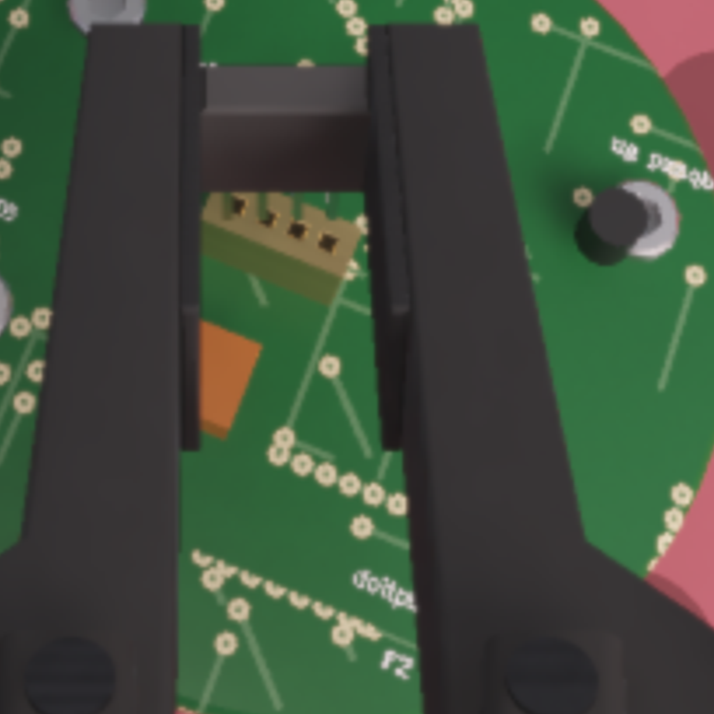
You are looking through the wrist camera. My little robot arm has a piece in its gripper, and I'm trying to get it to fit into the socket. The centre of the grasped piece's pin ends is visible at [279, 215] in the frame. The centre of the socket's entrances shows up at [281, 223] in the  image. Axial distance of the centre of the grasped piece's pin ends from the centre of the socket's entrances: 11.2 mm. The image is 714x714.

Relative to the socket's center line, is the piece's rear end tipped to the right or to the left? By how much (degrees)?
Left, 6°
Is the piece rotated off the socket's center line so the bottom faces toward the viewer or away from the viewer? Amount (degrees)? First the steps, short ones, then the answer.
If it were straight, the piece would be seen about 18° from end-on
It's seen about 24° from end-on
Its rear end leans 24 - 18 = 6° away from the viewer, so its bottom points toward the viewer
Answer: Toward, 6°
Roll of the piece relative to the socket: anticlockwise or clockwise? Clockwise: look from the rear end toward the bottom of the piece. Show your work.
Across its bottom, its midline runs from [221, 215] to [336, 215]
Matched to the socket, that would run from [225, 196] to [333, 235]
So it's rolled about 21° anticlockwise
Answer: Anticlockwise
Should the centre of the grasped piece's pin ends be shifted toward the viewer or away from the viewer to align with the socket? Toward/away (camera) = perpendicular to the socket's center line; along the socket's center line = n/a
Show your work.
Bottom at [279, 215], socket at [281, 223]
Gap along the axis ≈ 11.2 mm
Pushed straight in, it lands at [264, 258]
Its miss has a component of 38.8 px toward the viewer
Scale that way ≈ 12.61 px/mm
Offset = 38.8 / 12.61 = 3.1 mm
Answer: Away
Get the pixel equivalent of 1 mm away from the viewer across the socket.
12.5
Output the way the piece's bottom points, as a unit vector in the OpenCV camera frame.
[0.00, 0.57, 0.82]
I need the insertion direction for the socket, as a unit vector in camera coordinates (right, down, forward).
[-0.08, 0.46, 0.88]
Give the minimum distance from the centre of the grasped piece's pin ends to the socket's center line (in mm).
3.1 mm
